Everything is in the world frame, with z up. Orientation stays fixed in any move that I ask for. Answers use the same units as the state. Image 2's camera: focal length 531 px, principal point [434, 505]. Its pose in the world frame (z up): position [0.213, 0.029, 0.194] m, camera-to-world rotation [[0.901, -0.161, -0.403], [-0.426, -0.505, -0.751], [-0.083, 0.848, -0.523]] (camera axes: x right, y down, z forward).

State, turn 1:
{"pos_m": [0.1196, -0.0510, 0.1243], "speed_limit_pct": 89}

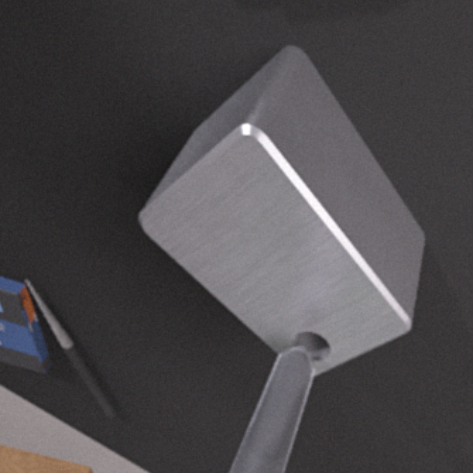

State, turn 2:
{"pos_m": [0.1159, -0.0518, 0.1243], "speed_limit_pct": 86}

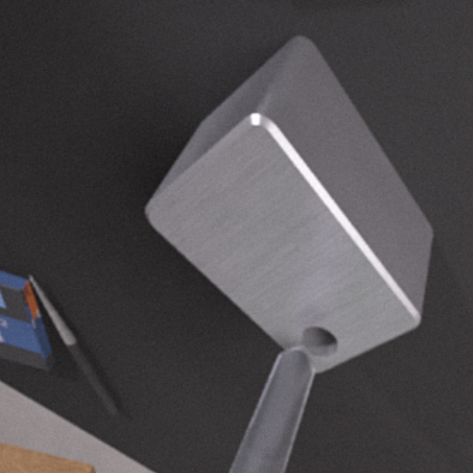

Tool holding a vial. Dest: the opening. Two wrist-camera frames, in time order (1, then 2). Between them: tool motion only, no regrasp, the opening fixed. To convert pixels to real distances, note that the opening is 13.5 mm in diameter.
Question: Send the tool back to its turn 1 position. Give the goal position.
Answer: [0.1196, -0.0510, 0.1243]
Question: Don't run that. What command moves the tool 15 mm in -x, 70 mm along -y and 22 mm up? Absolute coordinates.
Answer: [0.1009, -0.1218, 0.1463]
